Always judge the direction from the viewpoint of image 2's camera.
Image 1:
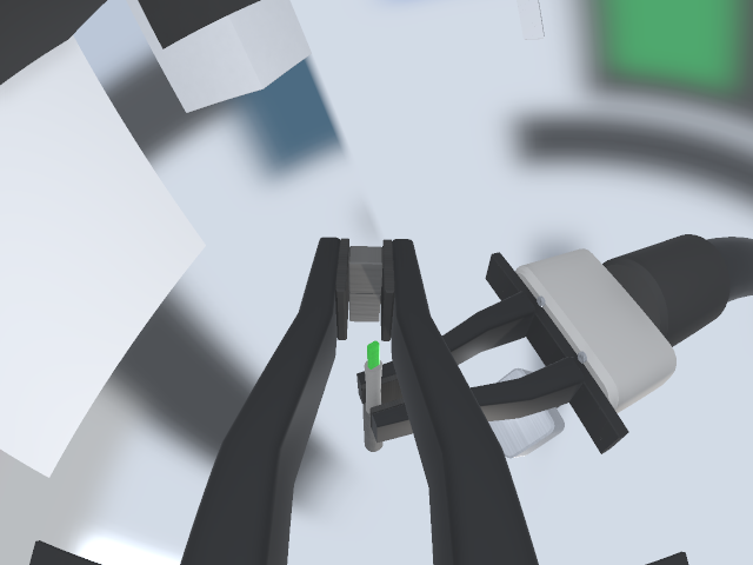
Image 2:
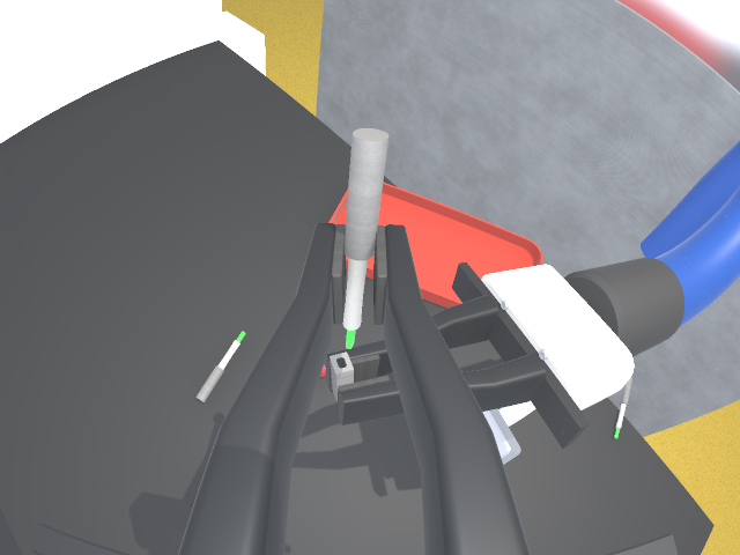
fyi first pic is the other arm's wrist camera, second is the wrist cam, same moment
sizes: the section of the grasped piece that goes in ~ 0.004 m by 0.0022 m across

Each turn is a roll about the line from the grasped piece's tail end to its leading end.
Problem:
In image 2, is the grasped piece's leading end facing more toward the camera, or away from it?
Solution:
away

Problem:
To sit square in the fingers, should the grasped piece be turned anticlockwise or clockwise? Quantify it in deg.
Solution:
18° anticlockwise
